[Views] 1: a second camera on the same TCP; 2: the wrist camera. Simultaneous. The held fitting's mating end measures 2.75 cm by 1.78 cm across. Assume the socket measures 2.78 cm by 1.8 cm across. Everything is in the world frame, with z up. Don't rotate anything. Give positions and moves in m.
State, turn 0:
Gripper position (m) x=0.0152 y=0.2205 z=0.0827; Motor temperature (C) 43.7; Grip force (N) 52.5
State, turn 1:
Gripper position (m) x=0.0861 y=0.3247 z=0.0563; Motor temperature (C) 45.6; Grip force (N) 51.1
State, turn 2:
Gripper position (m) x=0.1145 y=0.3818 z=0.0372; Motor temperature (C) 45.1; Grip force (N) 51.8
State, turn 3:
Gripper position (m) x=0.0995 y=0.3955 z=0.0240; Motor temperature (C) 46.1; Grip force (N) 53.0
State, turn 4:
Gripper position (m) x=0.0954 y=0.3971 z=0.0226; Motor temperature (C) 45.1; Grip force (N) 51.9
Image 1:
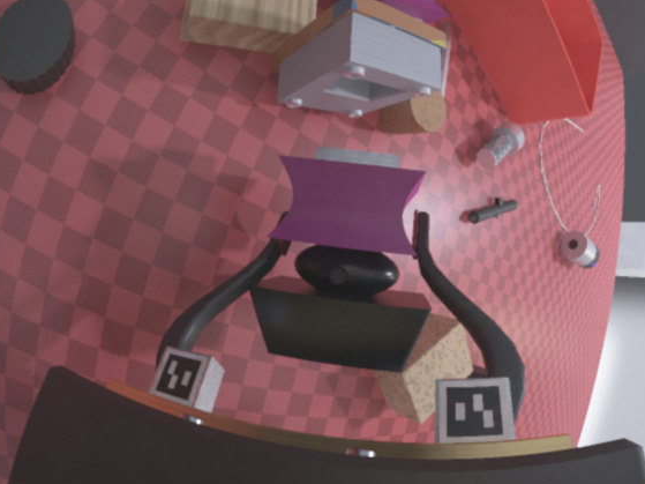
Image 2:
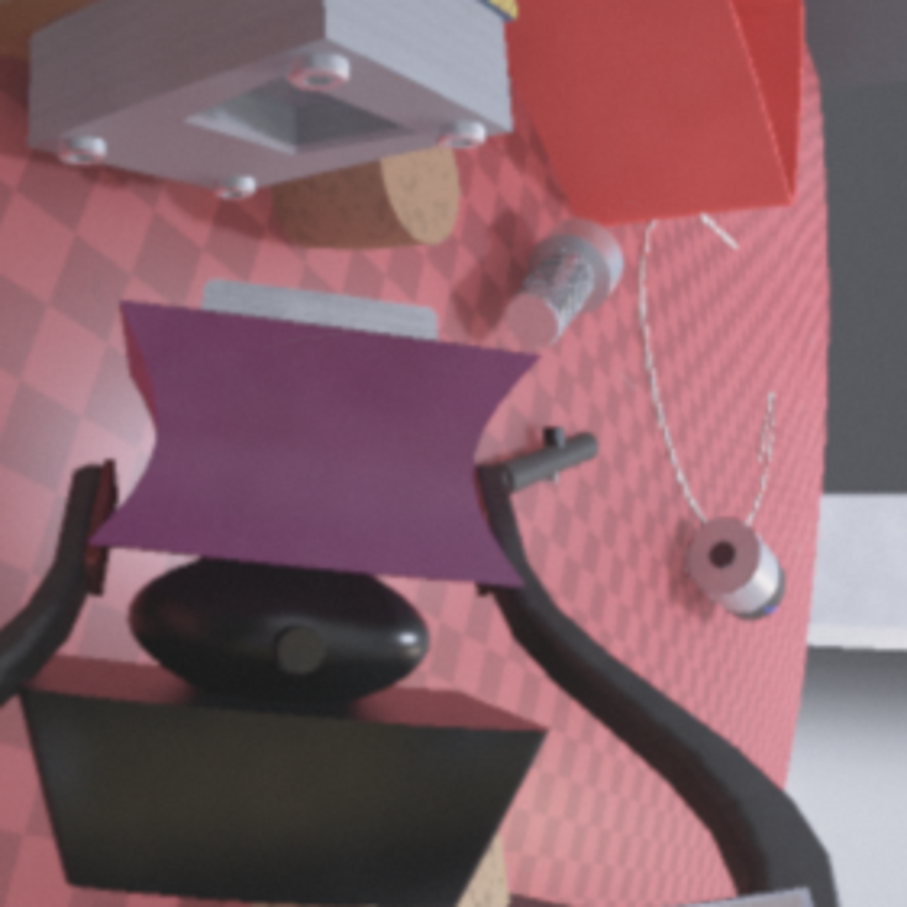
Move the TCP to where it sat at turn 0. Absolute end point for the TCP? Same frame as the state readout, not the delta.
x=0.0152 y=0.2205 z=0.0827

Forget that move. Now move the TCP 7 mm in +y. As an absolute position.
x=0.0954 y=0.4041 z=0.0226

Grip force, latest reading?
51.9 N
